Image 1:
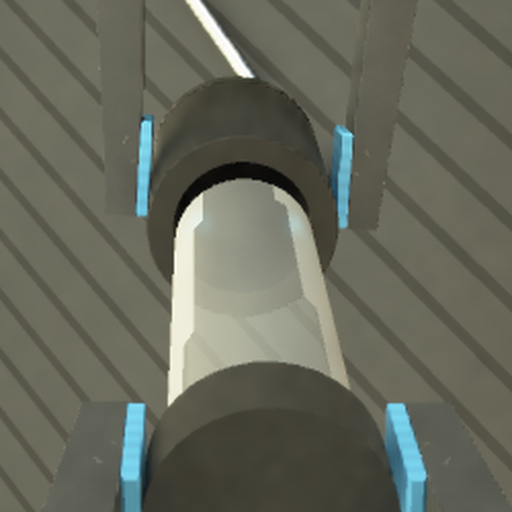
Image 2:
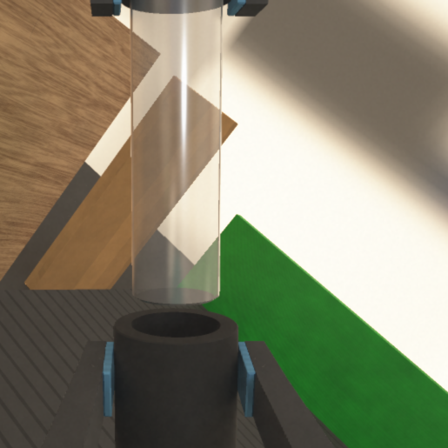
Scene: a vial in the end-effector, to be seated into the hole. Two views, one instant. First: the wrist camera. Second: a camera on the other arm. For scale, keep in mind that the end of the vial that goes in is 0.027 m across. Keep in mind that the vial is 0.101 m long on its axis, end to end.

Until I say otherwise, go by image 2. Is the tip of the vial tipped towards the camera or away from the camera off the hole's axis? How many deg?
0 degrees
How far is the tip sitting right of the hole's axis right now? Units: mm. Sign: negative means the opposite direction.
0.0
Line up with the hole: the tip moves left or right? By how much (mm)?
0.0 mm
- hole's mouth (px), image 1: (242, 228)
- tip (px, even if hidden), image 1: (243, 243)
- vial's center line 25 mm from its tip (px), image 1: (248, 292)
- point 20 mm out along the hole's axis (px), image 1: (245, 264)
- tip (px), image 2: (175, 296)
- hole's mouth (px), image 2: (175, 323)
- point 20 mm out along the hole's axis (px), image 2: (175, 260)
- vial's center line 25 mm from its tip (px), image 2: (175, 216)
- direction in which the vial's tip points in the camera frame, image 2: [0.01, 0.99, 0.13]
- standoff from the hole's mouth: 8.8 mm
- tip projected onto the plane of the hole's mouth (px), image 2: (175, 323)
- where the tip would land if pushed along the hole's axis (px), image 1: (242, 228)
